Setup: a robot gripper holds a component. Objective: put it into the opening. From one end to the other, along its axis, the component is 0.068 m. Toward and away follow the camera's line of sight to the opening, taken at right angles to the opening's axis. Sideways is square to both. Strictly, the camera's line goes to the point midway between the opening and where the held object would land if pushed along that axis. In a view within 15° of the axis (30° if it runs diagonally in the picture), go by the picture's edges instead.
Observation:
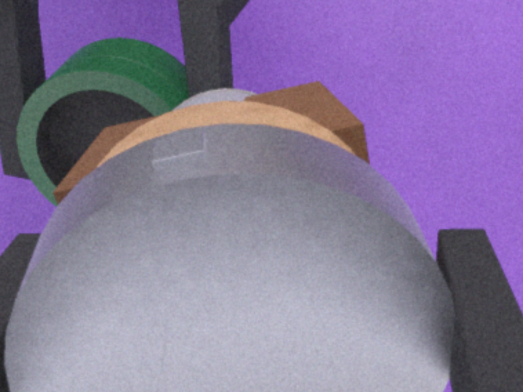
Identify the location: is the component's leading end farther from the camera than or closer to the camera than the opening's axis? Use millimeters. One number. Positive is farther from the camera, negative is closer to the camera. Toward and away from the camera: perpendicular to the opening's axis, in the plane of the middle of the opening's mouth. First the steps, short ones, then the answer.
Tip at [229, 149], opening at [106, 155]
Gap along the axis ≈ 9.3 mm
Pushed straight in, it lands at [234, 131]
Its miss has a component of 77.7 px closer to the camera
Scale that way ≈ 3.87 px/mm
Offset = 77.7 / 3.87 = 20.1 mm
Answer: -20.1
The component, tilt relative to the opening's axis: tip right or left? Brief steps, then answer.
Tip at [229, 149]
50 mm back along its center line: [237, 289]
If it were straight, that would be at [185, 293]
The difference has a component of 43.8 px right
At about 6.54 px/mm, that's 43.8 / 6.54 = 6.7 mm
Its rear end leans asin(6.7 / 50) = 8° that way, so its tip points left
Answer: Left
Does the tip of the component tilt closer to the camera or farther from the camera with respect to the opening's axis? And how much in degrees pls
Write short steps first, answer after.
Tip at [229, 149]
50 mm back along its center line: [237, 289]
If it were straight, that would be at [185, 293]
The difference has a component of 21.8 px closer to the camera
At about 5.27 px/mm, that's 21.8 / 5.27 = 4.1 mm
Its rear end leans asin(4.1 / 50) = 5° that way, so its tip points farther from the camera
Answer: Farther, 5°
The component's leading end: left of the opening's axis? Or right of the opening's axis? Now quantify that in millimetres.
Right, 23.2 mm
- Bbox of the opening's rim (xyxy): [36, 89, 174, 214]
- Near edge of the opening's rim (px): [130, 98]
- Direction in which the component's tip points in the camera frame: [-0.14, -0.52, 0.84]
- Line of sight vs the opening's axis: 32°
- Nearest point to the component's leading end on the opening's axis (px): [93, 174]
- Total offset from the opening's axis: 30.7 mm
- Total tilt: 9°
